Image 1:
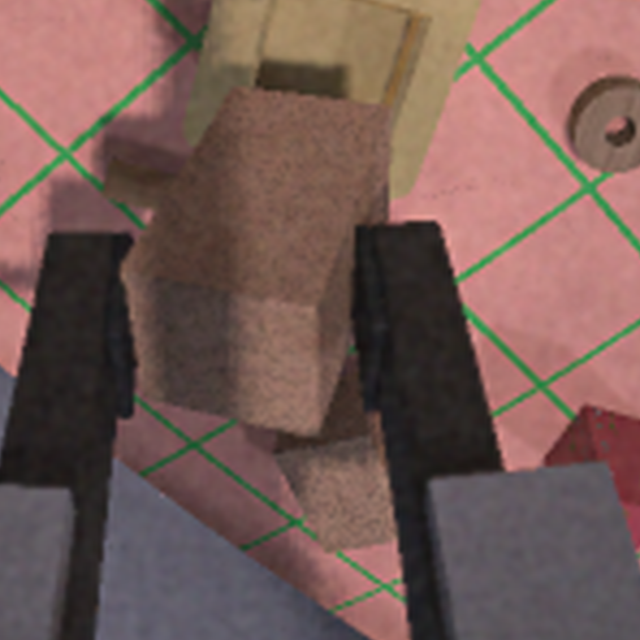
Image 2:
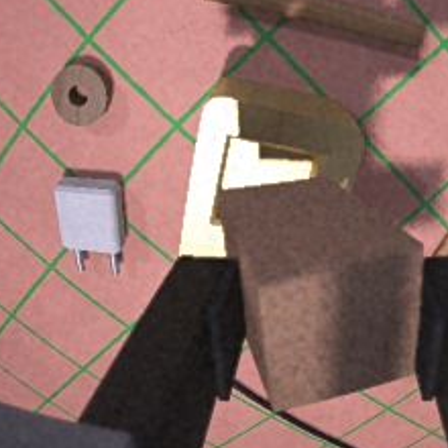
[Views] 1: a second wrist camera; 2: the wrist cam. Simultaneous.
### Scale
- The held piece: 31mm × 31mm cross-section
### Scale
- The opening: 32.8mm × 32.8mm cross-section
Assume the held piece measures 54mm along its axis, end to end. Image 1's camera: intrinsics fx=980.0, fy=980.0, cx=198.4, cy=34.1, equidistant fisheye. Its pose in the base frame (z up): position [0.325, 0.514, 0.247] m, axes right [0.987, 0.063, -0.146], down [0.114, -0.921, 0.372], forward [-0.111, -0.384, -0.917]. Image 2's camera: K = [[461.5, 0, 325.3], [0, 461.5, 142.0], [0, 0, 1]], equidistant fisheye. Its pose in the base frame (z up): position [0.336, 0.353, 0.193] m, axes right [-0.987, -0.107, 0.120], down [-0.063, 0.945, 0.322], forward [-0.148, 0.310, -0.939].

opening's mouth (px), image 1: (333,67)
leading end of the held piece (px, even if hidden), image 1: (313,159)
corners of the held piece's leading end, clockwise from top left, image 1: (237,87), (389,106), (385,228), (246,206)
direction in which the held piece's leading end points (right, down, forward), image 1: [0.35, -0.48, 0.80]
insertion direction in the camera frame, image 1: [0.15, -0.37, 0.92]
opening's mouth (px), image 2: (266,191)
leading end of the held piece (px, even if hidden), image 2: (276,233)
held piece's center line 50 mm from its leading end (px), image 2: (339,323)
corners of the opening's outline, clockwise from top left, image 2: (230,140), (321,159), (299,237), (214,221)
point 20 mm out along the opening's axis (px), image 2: (266,217)
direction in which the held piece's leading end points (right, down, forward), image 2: [-0.34, -0.17, 0.93]
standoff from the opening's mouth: 37.1 mm
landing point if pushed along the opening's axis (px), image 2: (274,181)
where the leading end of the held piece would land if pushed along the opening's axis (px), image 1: (320,81)
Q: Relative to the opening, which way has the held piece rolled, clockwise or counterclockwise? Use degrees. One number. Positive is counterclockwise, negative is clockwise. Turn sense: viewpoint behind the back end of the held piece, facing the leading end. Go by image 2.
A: +15.4
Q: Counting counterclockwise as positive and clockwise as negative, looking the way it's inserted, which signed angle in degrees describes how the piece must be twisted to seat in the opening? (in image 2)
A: -15.4°
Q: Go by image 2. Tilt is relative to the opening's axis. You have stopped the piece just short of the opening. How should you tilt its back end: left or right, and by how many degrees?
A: Left, 12.6°
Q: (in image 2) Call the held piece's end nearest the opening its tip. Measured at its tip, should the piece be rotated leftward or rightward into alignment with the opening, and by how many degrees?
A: Rightward, 12.6°
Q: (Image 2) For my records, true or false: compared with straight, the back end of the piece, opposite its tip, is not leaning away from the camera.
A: True
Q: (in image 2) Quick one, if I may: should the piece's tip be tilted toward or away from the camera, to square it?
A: Toward
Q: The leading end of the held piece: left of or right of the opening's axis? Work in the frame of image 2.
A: right
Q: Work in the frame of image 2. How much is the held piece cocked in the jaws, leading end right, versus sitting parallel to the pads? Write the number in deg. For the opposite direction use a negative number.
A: -19.6
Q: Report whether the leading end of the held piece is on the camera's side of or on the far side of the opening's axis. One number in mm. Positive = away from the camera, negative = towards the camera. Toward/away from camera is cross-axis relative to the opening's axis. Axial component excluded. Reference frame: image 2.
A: -3.7
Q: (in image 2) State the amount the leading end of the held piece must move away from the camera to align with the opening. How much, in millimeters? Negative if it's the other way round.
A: +3.7
